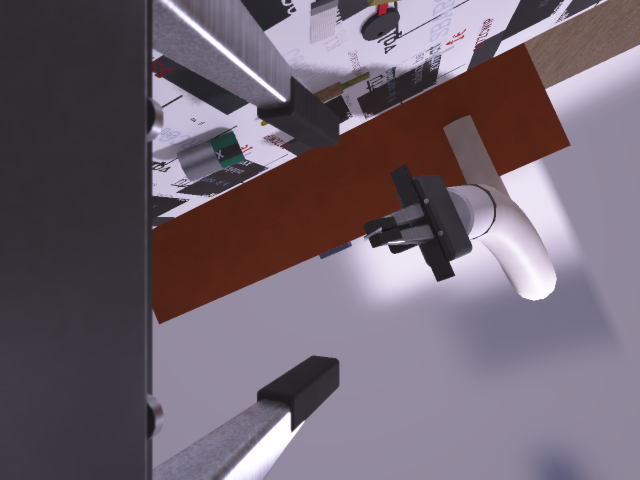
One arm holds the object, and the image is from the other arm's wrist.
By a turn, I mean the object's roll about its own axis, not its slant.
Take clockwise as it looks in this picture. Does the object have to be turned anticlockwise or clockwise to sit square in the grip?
clockwise
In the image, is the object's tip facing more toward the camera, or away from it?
toward
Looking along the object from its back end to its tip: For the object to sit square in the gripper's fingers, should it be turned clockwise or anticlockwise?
anticlockwise
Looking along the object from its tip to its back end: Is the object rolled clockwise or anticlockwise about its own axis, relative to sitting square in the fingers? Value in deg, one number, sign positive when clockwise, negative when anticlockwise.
-10
